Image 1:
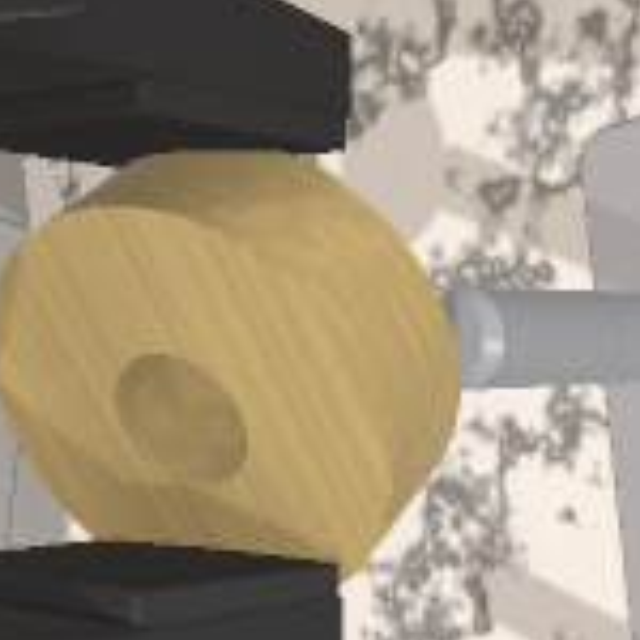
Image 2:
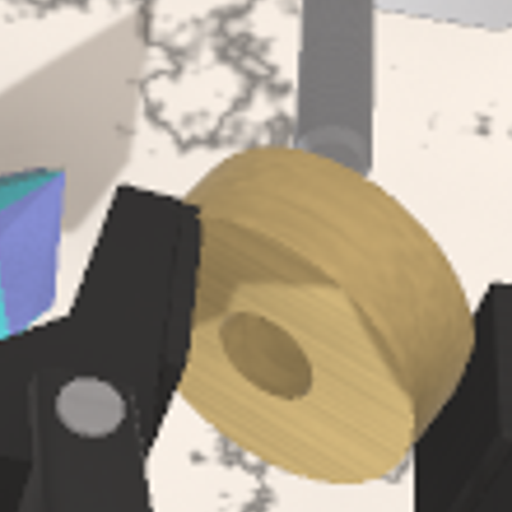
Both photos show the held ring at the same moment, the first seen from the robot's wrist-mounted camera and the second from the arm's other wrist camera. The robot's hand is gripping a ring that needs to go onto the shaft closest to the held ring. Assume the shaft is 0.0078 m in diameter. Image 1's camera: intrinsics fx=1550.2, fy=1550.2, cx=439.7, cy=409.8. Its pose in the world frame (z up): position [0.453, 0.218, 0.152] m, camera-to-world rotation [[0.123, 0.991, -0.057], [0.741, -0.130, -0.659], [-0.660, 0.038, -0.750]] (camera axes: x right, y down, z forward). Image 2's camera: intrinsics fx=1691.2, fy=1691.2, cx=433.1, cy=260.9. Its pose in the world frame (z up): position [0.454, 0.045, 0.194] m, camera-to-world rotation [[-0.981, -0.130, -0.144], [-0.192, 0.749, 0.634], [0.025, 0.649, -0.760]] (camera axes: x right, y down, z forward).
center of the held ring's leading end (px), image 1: (264, 339)
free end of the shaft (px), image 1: (454, 338)
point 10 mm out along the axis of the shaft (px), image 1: (361, 339)
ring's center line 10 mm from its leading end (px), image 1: (185, 416)
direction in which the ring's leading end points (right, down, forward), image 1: [0.40, -0.51, 0.76]
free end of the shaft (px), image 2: (332, 165)
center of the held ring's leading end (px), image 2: (332, 281)
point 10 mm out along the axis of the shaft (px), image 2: (330, 231)
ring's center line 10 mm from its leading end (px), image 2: (269, 352)
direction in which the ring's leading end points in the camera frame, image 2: [0.49, -0.59, 0.64]
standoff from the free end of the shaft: 18.1 mm
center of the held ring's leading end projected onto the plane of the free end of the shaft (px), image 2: (336, 157)
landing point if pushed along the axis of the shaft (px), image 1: (443, 338)
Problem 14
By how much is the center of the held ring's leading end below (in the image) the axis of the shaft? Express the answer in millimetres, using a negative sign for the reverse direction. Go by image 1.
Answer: 0.0
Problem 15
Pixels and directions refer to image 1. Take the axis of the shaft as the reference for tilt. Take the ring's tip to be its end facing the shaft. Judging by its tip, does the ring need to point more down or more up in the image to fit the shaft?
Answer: down
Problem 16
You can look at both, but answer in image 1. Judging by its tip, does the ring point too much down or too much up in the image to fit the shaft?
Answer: up
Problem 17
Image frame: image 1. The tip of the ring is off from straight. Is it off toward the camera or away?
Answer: away
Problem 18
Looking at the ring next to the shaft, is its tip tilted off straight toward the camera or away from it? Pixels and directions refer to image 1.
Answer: Its tip is tilted off away from the camera.
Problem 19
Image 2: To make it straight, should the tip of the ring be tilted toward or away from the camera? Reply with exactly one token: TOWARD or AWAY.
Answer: AWAY
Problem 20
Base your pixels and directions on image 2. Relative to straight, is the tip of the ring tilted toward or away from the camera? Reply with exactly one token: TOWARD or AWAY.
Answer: TOWARD
